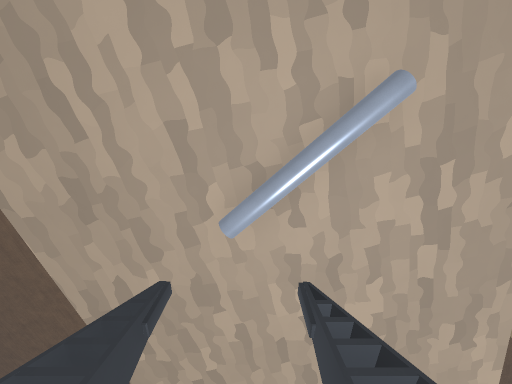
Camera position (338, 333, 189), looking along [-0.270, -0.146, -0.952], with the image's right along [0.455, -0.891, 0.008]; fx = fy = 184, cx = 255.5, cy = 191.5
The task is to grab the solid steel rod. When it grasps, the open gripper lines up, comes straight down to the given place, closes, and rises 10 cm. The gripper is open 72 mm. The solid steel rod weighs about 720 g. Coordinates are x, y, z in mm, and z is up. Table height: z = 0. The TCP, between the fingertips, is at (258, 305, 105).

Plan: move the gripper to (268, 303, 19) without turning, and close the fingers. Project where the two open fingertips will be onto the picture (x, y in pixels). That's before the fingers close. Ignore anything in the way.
(214, 212) and (285, 212)

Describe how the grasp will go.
It slips out of the fingers as they lift.
